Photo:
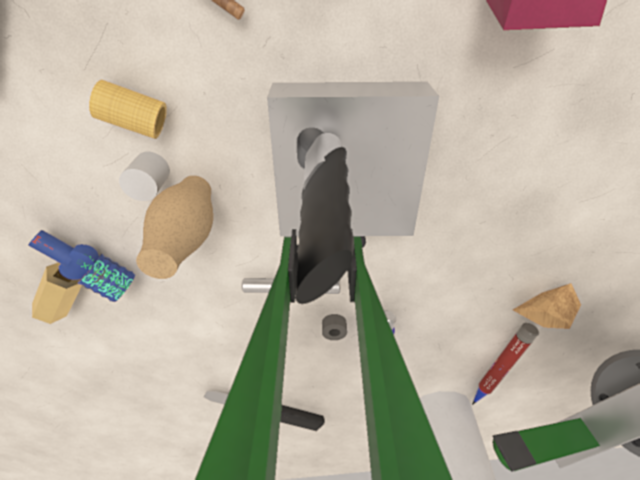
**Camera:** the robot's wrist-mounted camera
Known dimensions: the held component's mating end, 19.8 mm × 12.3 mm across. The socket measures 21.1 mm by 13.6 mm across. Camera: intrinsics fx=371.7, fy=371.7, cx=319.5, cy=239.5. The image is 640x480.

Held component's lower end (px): (323, 151)
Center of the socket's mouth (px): (312, 150)
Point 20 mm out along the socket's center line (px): (311, 171)
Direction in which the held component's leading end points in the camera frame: [0.01, -0.68, 0.73]
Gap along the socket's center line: 0.9 mm
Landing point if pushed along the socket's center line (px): (323, 150)
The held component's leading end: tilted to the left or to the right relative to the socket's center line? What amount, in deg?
0°
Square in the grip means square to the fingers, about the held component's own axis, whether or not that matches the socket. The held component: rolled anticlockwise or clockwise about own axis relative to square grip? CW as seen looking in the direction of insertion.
Clockwise
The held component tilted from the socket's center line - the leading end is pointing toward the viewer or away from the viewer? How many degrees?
Toward, 5°
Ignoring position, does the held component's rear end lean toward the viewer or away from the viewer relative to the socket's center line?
Away
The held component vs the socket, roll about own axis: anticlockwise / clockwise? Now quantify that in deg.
Clockwise, 32°
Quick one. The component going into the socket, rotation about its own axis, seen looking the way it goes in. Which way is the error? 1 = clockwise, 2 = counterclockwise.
1
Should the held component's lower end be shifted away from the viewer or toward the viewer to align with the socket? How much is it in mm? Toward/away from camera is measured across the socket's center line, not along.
Away, 0.2 mm
